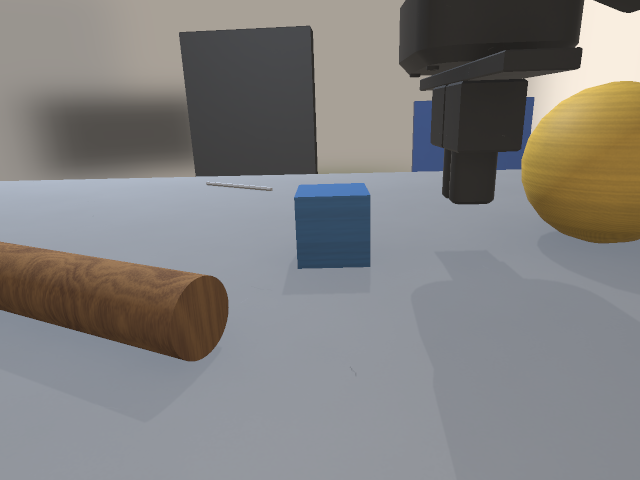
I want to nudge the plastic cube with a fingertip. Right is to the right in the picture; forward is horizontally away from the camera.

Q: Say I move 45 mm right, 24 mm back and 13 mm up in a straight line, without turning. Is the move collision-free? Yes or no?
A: No
